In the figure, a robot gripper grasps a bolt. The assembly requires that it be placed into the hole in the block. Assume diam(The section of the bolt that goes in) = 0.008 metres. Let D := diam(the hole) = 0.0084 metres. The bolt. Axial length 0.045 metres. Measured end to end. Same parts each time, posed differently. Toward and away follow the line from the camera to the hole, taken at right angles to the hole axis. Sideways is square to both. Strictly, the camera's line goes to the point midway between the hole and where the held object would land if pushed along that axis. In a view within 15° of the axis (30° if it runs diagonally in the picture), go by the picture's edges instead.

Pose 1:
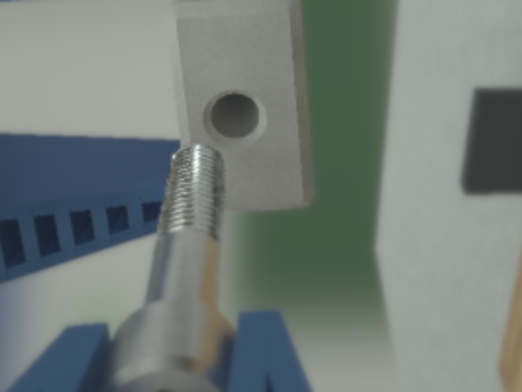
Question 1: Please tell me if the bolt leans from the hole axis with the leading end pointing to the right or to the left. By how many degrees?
Left, 2.5°
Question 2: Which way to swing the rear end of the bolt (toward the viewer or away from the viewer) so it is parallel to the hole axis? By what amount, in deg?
Away, 0.6°
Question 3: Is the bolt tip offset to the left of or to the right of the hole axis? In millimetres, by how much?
Left, 4.4 mm
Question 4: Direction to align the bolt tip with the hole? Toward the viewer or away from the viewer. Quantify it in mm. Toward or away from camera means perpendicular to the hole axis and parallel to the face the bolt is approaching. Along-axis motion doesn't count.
Away, 0.6 mm
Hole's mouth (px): [234, 119]
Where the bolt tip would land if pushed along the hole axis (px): [209, 111]
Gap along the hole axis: 19.0 mm

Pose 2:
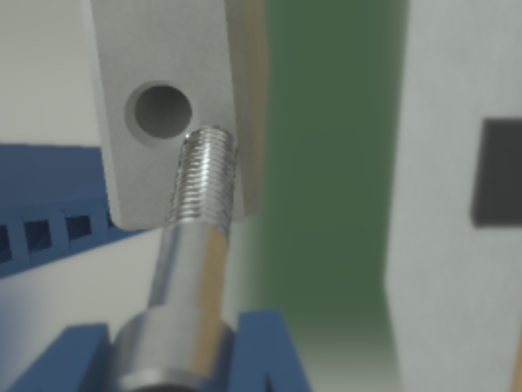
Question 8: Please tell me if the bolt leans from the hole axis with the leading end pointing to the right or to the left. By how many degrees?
Left, 3.0°
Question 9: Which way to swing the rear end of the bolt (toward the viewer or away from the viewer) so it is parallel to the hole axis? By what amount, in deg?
Toward, 6.6°
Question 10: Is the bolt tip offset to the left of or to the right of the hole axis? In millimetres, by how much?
Right, 7.9 mm
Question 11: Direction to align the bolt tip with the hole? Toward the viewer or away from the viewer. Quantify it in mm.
Toward, 1.2 mm
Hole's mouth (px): [161, 115]
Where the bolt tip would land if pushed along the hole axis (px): [212, 138]
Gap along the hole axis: 2.8 mm

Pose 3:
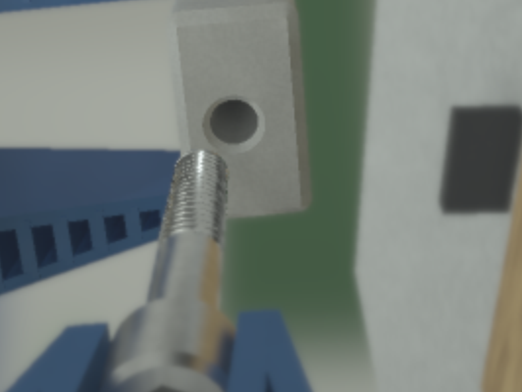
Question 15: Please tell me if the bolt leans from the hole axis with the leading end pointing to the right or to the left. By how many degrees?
0.0°
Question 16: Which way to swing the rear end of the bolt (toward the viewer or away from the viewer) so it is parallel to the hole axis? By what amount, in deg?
0.0°
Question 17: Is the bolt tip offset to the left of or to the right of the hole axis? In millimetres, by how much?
Left, 4.4 mm
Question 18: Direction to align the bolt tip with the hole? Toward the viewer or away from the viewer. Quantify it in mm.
Away, 1.4 mm
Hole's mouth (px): [234, 124]
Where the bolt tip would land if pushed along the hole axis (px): [209, 115]
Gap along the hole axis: 21.1 mm

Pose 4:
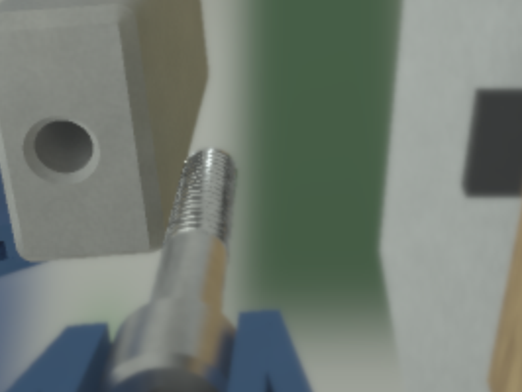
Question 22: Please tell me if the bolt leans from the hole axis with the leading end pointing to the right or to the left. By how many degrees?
Left, 0.1°
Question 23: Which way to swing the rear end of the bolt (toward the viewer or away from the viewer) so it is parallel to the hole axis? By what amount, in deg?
Away, 1.5°
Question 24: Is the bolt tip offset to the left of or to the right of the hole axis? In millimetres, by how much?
Right, 20.6 mm
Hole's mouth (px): [61, 150]
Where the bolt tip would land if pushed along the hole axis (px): [210, 169]
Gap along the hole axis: 0.2 mm

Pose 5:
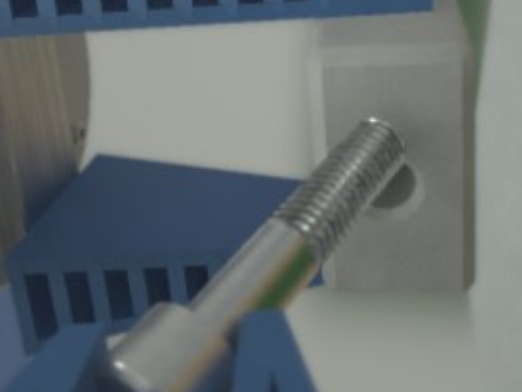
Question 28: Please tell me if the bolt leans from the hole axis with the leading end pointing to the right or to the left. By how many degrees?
Right, 28.7°
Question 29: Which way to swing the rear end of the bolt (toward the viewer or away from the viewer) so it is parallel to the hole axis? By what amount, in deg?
Toward, 8.8°
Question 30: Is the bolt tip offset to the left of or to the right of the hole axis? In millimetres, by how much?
Left, 0.5 mm
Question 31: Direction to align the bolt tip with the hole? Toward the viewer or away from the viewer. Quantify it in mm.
Away, 8.6 mm
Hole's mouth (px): [385, 187]
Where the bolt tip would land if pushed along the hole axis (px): [381, 132]
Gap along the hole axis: 2.9 mm

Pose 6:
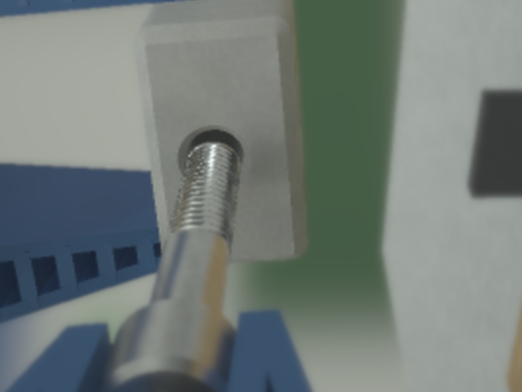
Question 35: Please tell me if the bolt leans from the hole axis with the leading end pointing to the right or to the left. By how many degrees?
0.0°
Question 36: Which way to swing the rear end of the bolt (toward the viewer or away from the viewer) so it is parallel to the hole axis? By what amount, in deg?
0.0°
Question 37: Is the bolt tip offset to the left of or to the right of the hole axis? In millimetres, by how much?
0.0 mm
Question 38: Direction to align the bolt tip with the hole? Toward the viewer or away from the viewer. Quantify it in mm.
0.0 mm
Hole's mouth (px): [214, 159]
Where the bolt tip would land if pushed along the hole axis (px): [214, 159]
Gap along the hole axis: 1.8 mm

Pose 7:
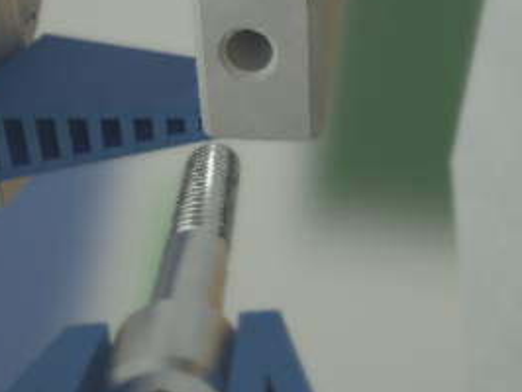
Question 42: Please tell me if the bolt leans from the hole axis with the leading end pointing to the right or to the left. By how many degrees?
Left, 5.0°
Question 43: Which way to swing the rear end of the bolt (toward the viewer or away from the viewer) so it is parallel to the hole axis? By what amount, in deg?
Away, 9.8°
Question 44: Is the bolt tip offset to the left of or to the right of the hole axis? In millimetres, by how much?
Right, 1.5 mm
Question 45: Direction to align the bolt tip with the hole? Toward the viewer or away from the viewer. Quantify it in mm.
Toward, 4.2 mm
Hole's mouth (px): [247, 54]
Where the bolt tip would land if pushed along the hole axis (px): [248, 76]
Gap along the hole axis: 26.5 mm

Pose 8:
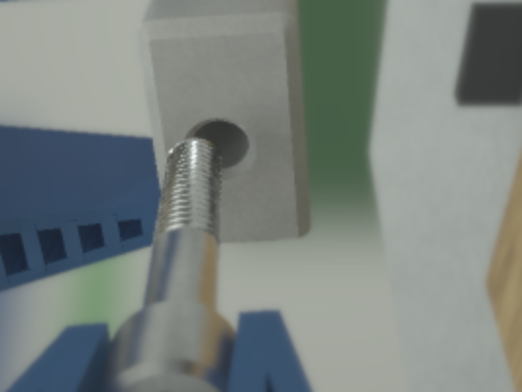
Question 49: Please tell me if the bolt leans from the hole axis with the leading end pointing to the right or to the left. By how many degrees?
Left, 2.3°
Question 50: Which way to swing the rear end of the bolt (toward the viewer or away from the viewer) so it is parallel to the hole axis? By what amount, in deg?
Away, 6.5°
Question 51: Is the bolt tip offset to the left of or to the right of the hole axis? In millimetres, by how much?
Left, 3.3 mm
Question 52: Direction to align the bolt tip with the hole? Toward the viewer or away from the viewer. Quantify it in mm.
Toward, 0.9 mm
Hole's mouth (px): [219, 149]
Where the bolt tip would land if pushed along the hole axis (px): [196, 152]
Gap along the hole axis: 2.2 mm
